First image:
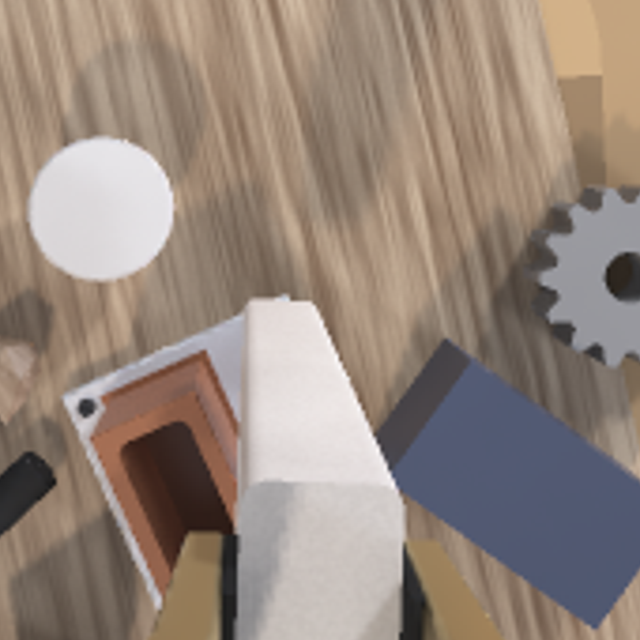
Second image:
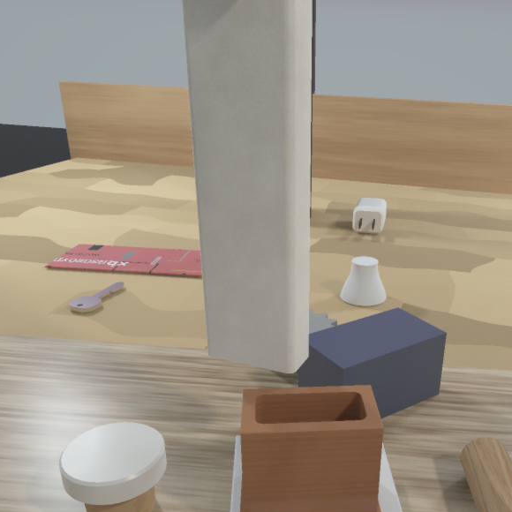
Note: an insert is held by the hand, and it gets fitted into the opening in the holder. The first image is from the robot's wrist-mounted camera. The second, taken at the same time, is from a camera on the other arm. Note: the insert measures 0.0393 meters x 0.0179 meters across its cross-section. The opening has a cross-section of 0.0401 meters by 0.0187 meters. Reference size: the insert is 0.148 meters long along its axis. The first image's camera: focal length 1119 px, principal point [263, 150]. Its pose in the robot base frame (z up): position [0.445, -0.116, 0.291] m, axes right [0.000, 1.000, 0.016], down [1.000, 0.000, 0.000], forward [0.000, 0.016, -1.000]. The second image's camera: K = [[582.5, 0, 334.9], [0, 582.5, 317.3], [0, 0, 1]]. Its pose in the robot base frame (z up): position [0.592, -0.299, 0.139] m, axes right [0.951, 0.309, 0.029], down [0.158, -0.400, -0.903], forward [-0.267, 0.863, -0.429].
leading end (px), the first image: [277, 381]
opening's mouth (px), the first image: [183, 506]
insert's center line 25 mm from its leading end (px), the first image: [280, 405]
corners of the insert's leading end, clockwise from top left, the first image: [243, 298], [318, 301], [311, 464], [237, 462]
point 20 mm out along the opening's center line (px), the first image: [178, 535]
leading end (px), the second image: [258, 354]
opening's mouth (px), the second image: [310, 407]
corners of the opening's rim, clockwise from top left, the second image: [255, 394], [360, 391], [368, 419], [254, 424]
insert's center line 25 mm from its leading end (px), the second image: [256, 299]
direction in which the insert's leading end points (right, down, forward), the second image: [-0.03, 0.90, 0.43]
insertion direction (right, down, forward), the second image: [-0.03, 0.90, 0.43]
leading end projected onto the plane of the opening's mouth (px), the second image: [258, 362]
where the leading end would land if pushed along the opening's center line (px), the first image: [277, 378]
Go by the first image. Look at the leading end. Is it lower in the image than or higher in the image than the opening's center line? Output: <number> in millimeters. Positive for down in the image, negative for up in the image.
-31
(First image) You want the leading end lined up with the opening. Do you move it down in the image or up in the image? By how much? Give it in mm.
31 mm down
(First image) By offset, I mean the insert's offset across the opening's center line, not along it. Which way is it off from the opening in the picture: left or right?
Right
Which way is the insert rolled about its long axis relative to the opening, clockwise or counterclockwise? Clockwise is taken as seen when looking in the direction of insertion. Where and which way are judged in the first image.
clockwise
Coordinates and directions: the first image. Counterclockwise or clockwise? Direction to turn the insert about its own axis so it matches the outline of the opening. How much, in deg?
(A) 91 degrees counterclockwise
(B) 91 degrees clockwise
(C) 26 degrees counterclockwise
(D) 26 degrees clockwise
C
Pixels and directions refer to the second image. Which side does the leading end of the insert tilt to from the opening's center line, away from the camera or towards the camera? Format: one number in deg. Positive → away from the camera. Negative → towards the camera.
0
